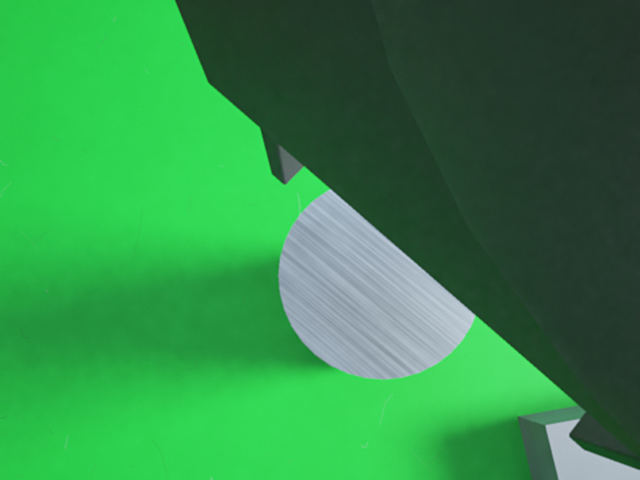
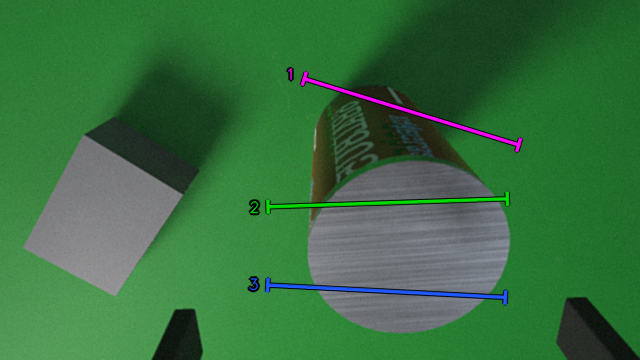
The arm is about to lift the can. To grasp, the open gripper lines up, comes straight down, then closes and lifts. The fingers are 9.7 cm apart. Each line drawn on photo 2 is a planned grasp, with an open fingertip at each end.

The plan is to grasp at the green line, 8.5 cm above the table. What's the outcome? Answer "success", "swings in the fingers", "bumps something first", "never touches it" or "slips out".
success
